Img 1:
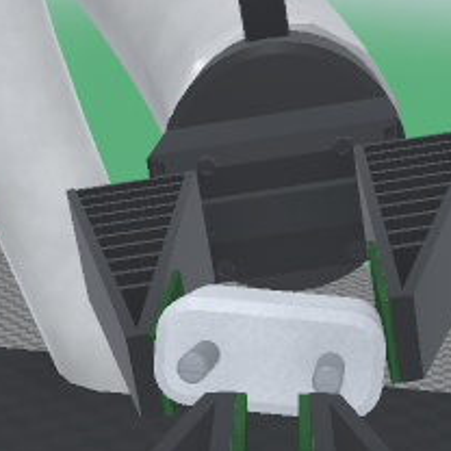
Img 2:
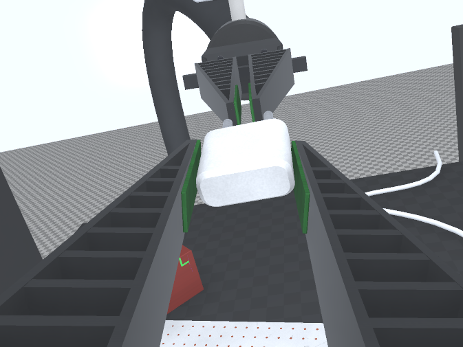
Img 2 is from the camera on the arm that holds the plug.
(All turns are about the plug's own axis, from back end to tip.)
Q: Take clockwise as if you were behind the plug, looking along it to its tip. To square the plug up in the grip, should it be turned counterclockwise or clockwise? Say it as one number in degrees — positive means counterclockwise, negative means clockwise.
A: -13.8

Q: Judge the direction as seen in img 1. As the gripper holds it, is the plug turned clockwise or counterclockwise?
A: clockwise

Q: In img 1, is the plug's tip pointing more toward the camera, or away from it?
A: toward
